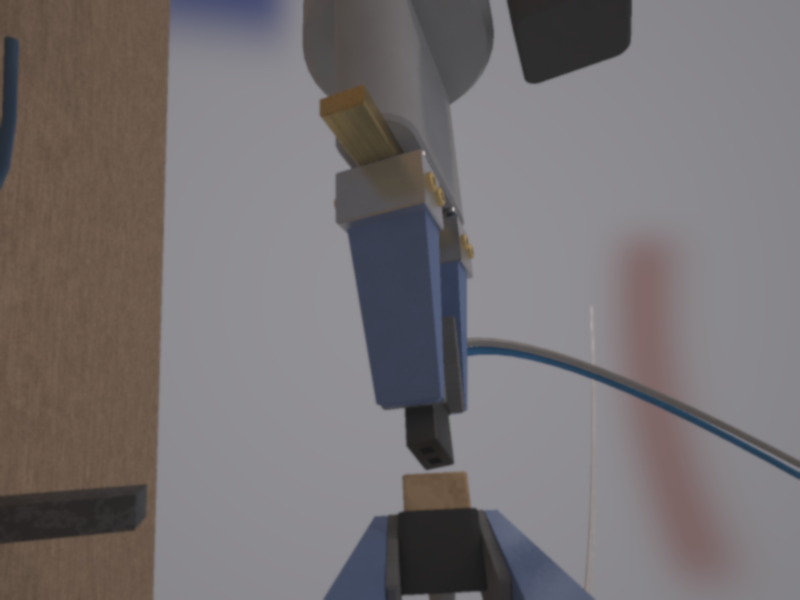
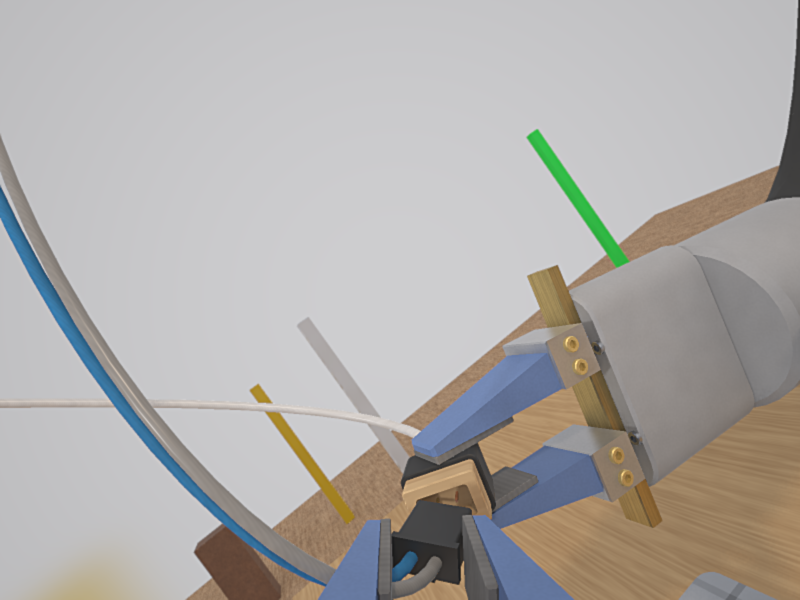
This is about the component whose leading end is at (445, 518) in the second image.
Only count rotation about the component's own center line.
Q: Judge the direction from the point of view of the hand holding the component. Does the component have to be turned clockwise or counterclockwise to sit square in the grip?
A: Clockwise
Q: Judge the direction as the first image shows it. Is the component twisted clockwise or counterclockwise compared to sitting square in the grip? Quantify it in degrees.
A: 2° clockwise
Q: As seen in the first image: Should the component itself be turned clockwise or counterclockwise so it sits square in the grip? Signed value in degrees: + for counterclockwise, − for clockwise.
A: 2
